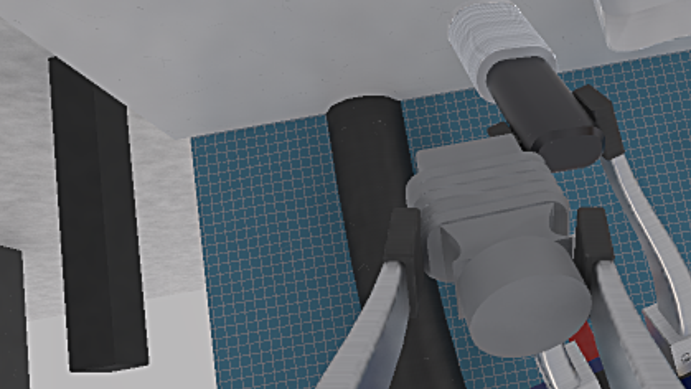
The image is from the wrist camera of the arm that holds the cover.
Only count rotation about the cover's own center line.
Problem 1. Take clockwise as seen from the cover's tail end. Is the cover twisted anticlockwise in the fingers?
yes
